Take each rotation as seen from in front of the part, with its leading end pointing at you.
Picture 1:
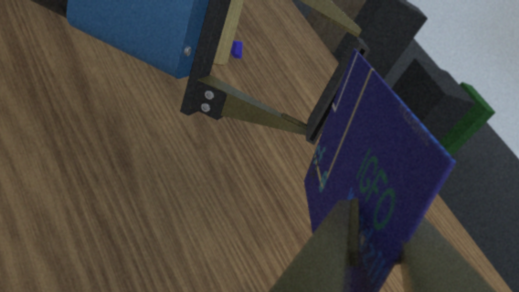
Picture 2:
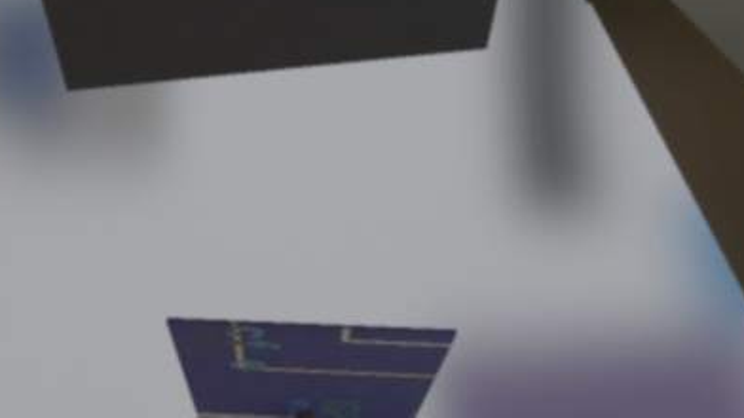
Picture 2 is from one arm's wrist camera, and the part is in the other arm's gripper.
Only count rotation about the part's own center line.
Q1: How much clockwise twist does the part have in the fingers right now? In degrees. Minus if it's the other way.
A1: -27.2
